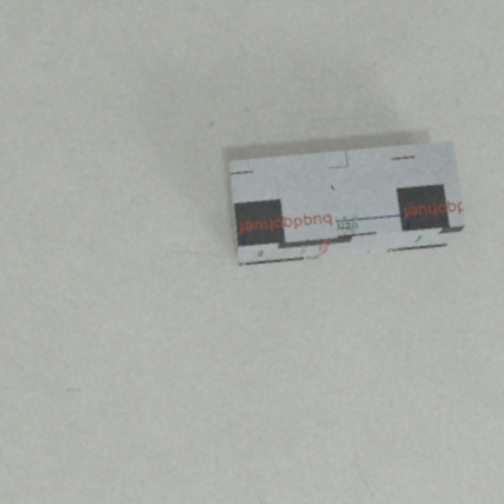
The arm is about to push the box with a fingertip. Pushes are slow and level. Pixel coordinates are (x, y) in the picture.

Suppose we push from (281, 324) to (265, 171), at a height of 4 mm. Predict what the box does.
It slides, and turns clockwise by about 45° (seen from above).
